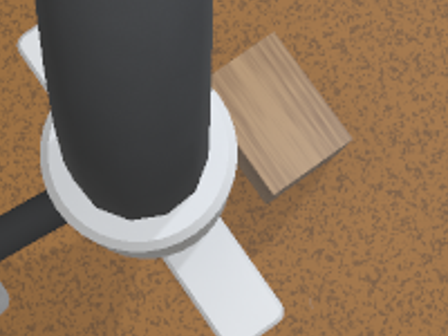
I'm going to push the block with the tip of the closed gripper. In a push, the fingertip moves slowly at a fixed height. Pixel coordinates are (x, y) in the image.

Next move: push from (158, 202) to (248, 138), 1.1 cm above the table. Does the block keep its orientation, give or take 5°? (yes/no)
yes
